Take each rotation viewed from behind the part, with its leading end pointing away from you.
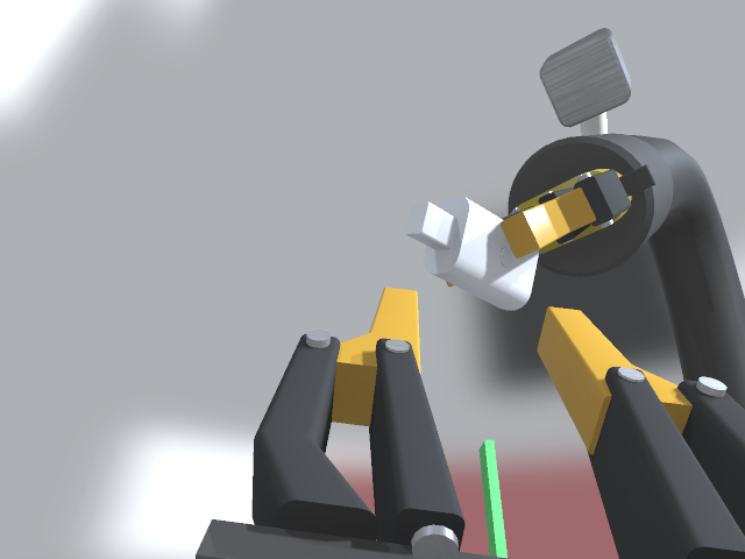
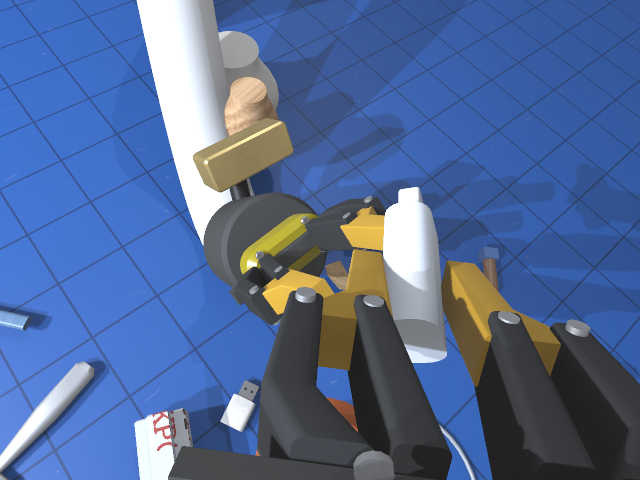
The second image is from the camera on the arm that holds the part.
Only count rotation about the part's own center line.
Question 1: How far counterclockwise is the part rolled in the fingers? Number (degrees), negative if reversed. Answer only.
23
